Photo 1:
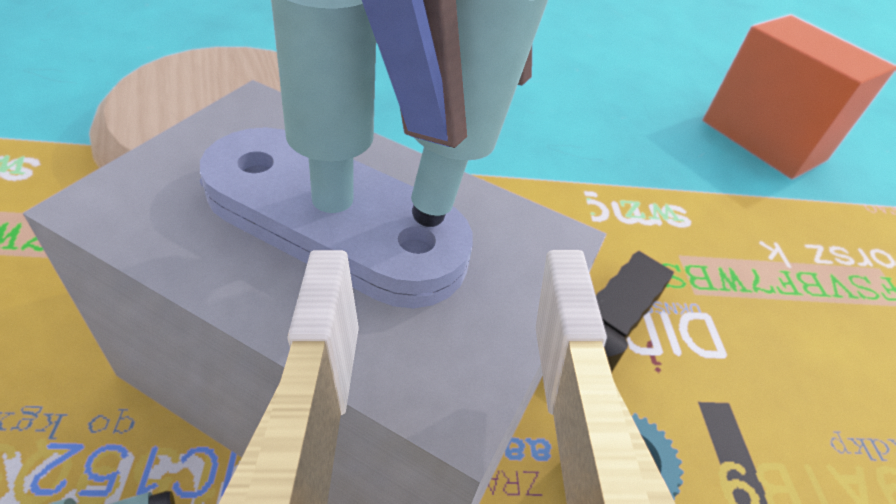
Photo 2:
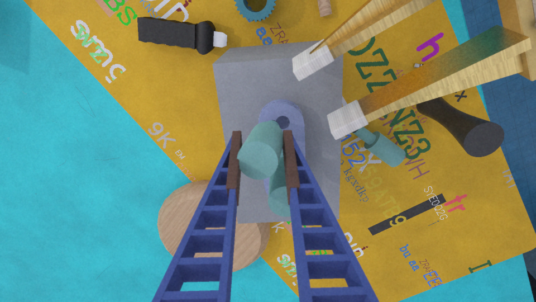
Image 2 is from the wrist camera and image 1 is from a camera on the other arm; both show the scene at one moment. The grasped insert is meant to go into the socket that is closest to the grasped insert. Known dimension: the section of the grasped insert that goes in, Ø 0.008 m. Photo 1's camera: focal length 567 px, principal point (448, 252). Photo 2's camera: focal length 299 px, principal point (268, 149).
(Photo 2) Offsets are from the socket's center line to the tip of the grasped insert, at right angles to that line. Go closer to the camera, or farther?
Closer.

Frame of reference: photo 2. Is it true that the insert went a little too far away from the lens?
Yes

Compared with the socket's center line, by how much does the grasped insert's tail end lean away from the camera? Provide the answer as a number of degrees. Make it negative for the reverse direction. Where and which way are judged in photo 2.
-5

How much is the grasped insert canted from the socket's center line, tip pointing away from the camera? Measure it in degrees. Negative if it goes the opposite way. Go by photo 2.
5

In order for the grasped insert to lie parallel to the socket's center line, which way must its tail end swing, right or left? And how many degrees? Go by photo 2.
Right, 6 degrees

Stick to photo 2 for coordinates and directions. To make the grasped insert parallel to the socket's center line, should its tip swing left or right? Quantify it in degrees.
Left, 6 degrees
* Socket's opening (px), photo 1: (416, 239)
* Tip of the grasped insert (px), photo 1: (427, 217)
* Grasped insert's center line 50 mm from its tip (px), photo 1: (487, 11)
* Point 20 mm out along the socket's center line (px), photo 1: (424, 172)
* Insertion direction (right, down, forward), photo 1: [-0.12, 0.68, 0.72]
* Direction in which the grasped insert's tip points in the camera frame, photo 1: [-0.24, 0.70, 0.67]
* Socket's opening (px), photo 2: (282, 122)
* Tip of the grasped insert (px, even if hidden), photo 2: (272, 125)
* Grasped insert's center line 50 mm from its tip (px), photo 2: (259, 155)
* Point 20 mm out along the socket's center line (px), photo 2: (282, 135)
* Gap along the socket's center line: 1.8 mm
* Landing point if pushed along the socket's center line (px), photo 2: (272, 124)
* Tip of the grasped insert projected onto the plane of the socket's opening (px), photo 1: (426, 222)
